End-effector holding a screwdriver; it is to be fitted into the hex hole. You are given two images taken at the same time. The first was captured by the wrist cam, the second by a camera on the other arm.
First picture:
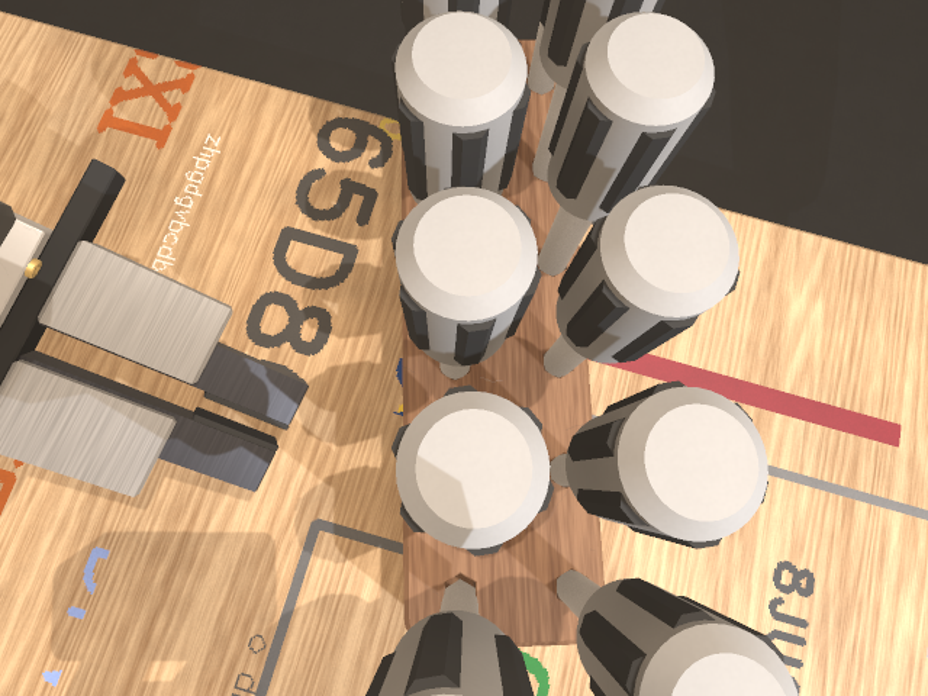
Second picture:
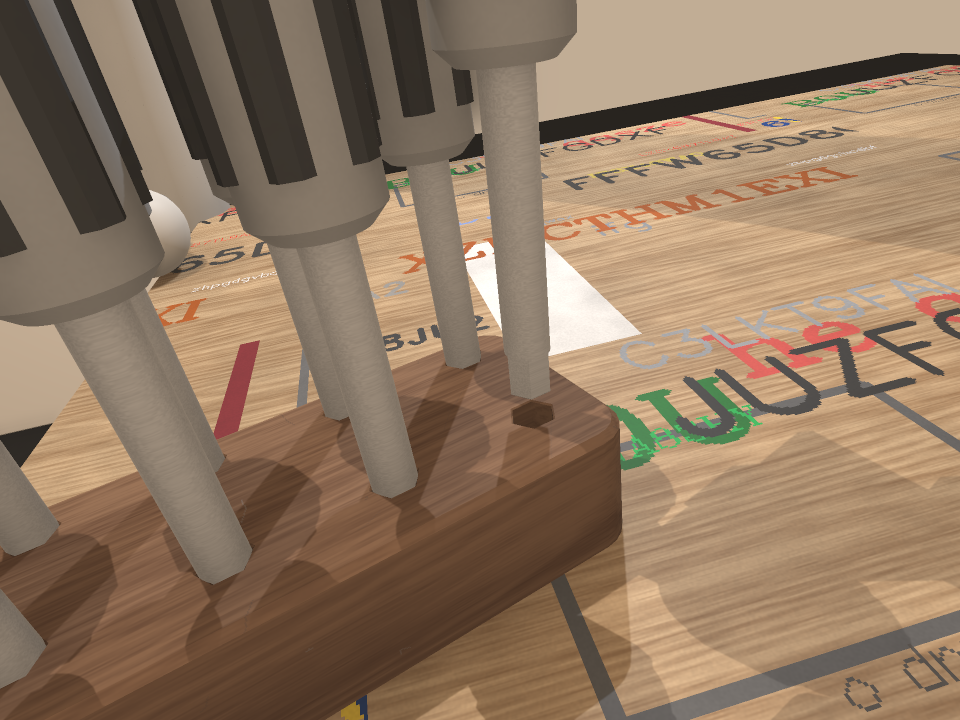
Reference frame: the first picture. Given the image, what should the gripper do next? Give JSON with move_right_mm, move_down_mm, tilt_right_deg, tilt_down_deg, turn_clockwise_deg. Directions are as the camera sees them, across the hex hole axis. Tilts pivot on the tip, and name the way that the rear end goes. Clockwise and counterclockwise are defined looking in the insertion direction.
{"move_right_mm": 0.2, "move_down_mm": -0.1, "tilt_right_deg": 2, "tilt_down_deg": -1, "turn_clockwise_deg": 0}
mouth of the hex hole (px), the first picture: [460, 592]
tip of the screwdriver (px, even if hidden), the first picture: [460, 596]
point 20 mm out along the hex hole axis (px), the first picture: [462, 606]
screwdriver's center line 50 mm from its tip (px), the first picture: [456, 652]
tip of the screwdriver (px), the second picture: [530, 388]
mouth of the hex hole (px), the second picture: [532, 413]
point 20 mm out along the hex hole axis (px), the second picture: [522, 334]
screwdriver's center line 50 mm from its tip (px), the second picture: [511, 149]
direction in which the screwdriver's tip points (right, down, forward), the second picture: [0.11, 0.84, 0.53]
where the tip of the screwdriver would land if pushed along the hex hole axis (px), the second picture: [533, 414]
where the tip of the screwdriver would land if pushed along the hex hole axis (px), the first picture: [459, 592]
